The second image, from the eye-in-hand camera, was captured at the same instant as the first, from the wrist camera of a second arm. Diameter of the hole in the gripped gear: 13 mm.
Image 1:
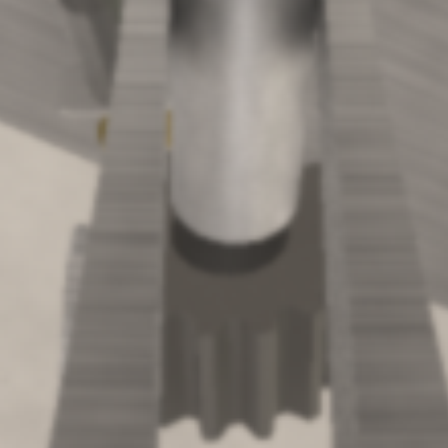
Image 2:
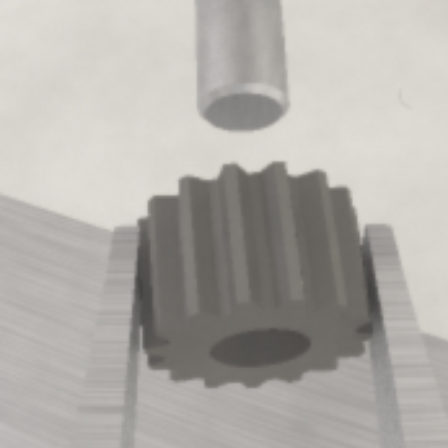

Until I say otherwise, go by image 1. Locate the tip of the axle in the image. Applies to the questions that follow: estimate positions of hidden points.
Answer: (234, 197)
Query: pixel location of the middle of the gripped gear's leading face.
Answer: (229, 232)
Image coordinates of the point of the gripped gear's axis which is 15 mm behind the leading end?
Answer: (231, 321)
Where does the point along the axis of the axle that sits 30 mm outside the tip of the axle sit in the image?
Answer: (225, 361)
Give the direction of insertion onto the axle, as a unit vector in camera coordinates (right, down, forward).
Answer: [0.01, -0.76, -0.65]
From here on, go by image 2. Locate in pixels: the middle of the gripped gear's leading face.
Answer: (246, 221)
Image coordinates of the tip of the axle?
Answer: (243, 113)
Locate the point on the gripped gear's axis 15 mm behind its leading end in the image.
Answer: (257, 322)
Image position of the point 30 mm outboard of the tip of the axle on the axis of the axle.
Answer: (254, 325)
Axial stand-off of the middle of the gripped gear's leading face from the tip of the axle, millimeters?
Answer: 13 mm
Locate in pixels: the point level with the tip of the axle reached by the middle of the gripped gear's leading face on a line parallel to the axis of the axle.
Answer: (242, 134)
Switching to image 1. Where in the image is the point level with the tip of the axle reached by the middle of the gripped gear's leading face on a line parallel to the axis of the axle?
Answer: (233, 151)
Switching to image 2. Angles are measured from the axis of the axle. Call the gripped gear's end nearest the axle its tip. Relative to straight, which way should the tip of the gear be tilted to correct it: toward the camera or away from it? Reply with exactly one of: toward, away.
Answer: toward
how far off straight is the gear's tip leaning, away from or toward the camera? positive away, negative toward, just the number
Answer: +6°
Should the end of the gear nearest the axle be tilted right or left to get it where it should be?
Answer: right
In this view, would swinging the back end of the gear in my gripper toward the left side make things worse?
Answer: No
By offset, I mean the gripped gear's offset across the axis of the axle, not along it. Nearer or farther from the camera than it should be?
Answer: farther
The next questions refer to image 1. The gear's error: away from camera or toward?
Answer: Away from the camera.
